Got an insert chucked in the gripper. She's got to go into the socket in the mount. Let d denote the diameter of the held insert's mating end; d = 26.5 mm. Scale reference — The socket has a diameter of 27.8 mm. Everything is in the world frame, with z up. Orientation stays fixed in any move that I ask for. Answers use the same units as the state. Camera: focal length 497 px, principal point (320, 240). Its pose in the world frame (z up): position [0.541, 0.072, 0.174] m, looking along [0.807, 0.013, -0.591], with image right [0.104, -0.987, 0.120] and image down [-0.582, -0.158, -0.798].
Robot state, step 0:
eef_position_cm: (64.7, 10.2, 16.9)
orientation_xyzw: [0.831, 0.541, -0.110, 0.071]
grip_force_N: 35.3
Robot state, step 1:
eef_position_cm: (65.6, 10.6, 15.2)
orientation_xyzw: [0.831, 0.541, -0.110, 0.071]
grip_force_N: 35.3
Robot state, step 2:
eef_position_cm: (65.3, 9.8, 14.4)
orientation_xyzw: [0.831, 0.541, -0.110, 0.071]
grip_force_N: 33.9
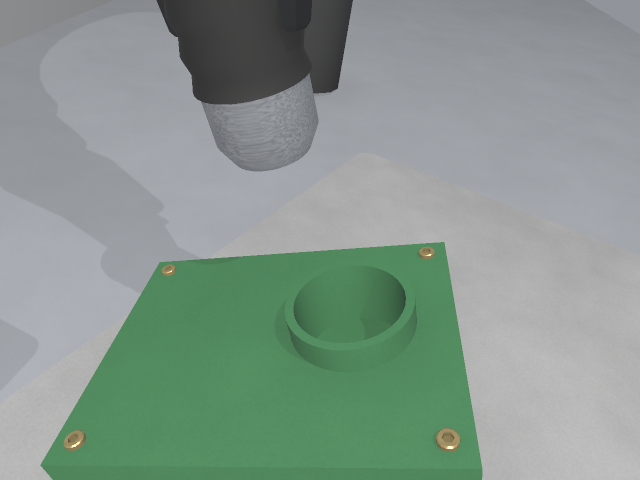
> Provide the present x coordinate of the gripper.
65.3
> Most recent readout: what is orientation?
[0.831, 0.541, -0.110, 0.071]
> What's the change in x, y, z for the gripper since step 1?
(-0.3, -0.8, -0.8)
